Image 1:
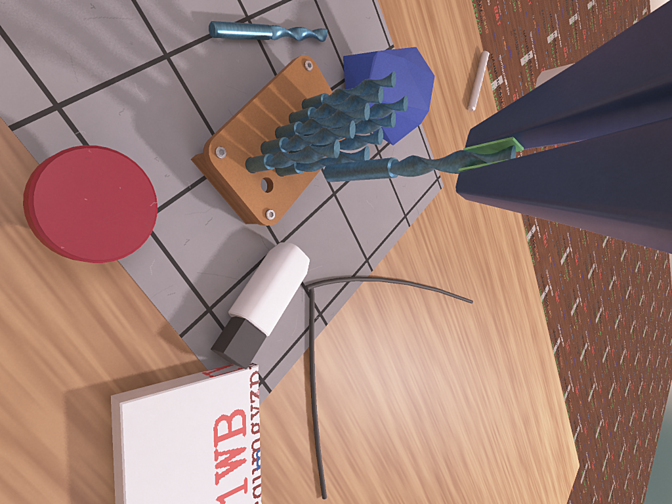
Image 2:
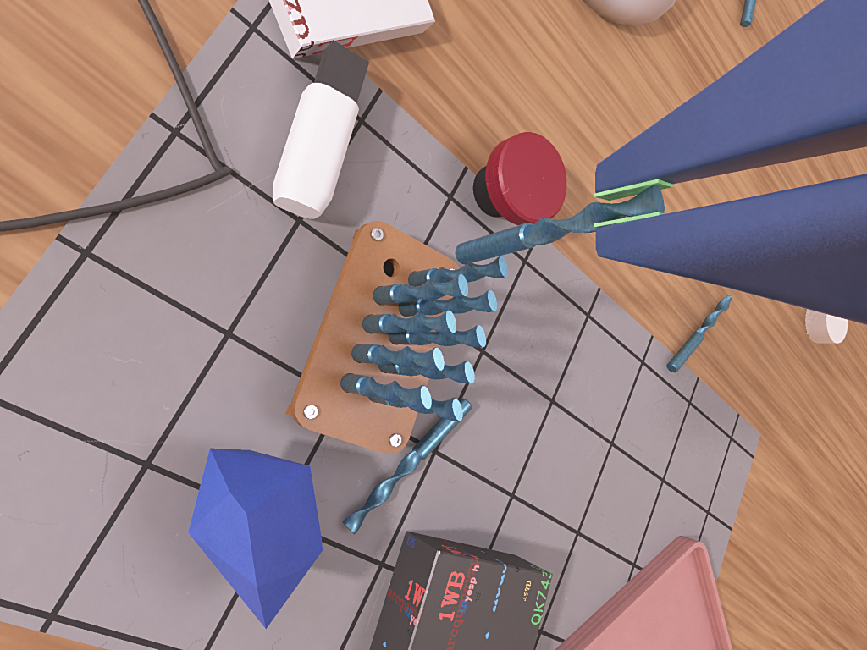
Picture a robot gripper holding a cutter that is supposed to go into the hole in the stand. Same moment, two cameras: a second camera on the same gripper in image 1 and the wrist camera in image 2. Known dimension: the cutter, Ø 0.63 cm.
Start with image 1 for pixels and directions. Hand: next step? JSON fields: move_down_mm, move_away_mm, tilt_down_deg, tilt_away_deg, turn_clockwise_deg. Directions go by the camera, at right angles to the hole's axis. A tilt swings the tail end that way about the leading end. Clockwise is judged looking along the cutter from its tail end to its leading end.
{"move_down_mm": 1.2, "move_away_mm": 2.1, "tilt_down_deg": -2, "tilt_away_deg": 1, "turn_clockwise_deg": 0}
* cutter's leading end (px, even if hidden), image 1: (328, 173)
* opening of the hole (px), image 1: (267, 185)
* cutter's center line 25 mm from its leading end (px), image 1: (383, 168)
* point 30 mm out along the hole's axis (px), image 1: (314, 178)
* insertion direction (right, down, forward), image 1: [-0.70, -0.03, 0.71]
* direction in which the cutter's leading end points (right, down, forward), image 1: [-0.70, -0.07, 0.71]
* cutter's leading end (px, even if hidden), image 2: (463, 254)
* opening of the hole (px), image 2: (391, 267)
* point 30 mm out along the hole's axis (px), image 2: (436, 258)
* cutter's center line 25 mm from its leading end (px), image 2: (518, 238)
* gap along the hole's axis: 40 mm
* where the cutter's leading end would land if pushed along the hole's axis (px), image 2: (397, 267)
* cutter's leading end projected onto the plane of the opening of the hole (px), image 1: (262, 182)
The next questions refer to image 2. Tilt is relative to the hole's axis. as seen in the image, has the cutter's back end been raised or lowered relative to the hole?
it's been raised.
